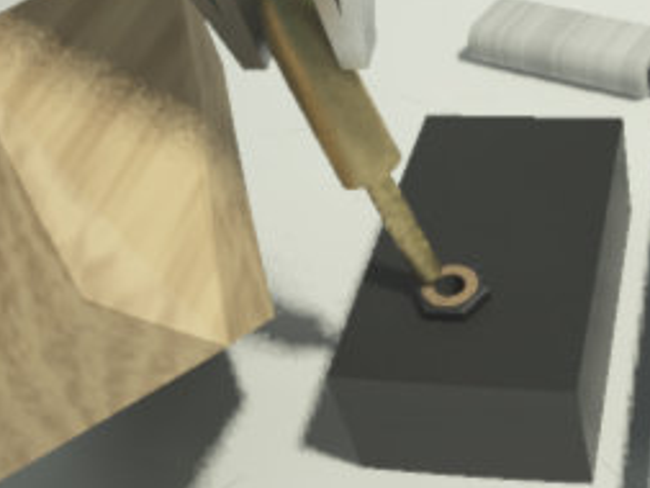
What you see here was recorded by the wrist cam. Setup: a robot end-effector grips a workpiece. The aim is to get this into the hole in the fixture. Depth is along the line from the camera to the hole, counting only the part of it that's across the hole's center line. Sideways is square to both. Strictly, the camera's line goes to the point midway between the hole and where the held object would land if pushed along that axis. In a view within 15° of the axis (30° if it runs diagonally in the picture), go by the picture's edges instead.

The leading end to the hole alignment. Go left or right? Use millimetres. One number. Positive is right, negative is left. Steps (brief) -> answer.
Leading end at [431, 277], hole at [449, 285]
Gap along the axis ≈ 0.6 mm
Pushed straight in, it lands at [432, 280]
Its miss has a component of 15.7 px left
Scale that way ≈ 7.28 px/mm
Offset = 15.7 / 7.28 = 2.2 mm
=> 2.2
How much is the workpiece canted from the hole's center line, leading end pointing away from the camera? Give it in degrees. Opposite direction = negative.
-13
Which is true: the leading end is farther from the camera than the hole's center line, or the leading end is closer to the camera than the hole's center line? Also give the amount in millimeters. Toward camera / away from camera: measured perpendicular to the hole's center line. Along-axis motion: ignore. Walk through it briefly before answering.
Leading end at [431, 277], hole at [449, 285]
Gap along the axis ≈ 0.6 mm
Pushed straight in, it lands at [432, 280]
Its miss has a component of 8.5 px farther from the camera
Scale that way ≈ 5.03 px/mm
Offset = 8.5 / 5.03 = 1.7 mm
=> 1.7 mm farther
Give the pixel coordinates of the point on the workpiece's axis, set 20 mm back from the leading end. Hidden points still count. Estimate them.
[364, 157]
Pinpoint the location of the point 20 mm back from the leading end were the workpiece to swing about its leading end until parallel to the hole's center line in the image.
[404, 163]
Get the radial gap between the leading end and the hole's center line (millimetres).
2.7
